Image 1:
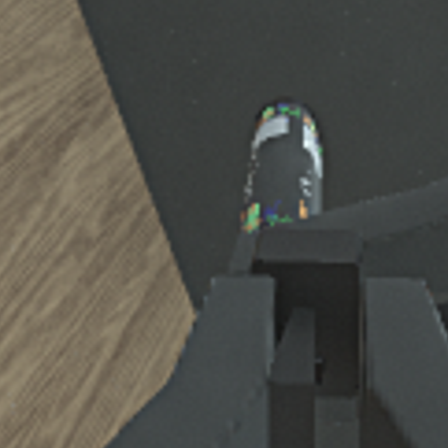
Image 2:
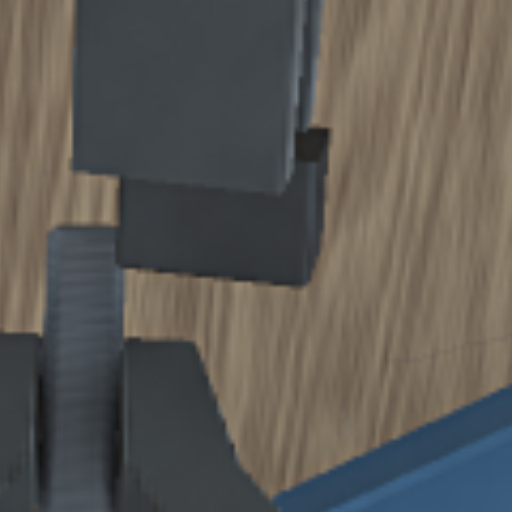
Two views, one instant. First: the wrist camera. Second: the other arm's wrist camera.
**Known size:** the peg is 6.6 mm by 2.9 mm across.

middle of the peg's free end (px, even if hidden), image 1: (268, 390)
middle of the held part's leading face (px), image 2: (220, 257)
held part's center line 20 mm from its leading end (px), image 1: (297, 375)

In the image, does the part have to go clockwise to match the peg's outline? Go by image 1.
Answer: No.

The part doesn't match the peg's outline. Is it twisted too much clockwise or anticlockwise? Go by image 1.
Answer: clockwise
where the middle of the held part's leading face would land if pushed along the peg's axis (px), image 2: (219, 263)
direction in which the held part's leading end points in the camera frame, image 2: [-0.01, 0.96, 0.27]

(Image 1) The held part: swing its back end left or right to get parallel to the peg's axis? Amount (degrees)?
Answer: 3 degrees right

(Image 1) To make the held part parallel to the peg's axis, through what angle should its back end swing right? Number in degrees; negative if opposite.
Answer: 3
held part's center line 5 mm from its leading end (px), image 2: (223, 195)
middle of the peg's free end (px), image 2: (87, 227)
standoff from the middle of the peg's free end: 0.05 cm
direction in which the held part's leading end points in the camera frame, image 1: [0.12, -0.27, 0.96]

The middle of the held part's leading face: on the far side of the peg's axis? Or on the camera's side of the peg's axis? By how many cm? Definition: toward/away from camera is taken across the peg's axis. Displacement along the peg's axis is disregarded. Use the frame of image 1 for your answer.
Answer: 1.16 cm to the camera's side

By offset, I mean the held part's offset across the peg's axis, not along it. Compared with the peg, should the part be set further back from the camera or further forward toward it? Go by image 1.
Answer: Further back

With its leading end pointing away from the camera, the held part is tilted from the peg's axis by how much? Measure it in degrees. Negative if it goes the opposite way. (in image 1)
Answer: -1
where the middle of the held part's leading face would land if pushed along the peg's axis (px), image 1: (310, 291)
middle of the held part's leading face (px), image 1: (310, 293)
